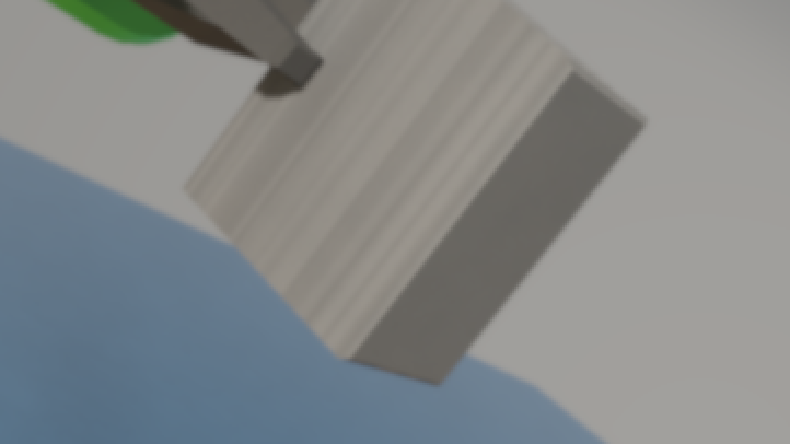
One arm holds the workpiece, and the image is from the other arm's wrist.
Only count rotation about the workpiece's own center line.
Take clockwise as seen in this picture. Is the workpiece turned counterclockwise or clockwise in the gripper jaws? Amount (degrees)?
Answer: counterclockwise, 5 degrees
